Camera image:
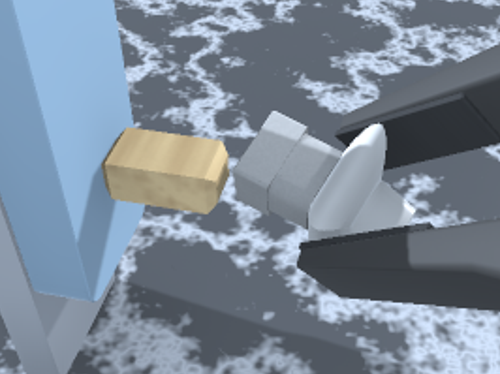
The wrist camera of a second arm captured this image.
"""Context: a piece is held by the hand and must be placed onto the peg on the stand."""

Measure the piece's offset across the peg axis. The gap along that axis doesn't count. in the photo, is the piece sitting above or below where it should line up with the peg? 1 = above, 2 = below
1
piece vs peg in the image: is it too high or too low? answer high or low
high
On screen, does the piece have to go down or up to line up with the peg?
Down
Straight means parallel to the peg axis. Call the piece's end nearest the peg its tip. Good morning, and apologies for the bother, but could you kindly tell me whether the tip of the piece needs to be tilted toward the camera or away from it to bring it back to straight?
Toward
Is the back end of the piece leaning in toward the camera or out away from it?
toward
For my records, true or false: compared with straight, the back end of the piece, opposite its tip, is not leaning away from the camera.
True
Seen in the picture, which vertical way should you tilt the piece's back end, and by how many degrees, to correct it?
Up, 18°
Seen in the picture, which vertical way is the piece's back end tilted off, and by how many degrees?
Down, 18°
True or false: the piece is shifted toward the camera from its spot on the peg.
False
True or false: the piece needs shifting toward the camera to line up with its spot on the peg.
True
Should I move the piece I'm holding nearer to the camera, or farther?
I should move it nearer.
